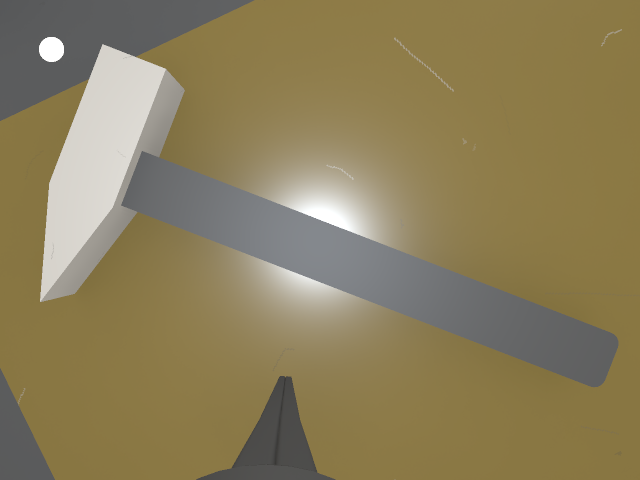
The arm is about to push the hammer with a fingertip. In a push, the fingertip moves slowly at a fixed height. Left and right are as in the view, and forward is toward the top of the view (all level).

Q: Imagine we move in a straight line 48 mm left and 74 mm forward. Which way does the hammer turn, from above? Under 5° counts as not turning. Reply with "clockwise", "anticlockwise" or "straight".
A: anticlockwise

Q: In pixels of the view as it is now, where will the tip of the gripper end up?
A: [152, 184]

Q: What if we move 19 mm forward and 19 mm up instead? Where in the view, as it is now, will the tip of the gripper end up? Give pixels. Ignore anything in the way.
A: [282, 350]
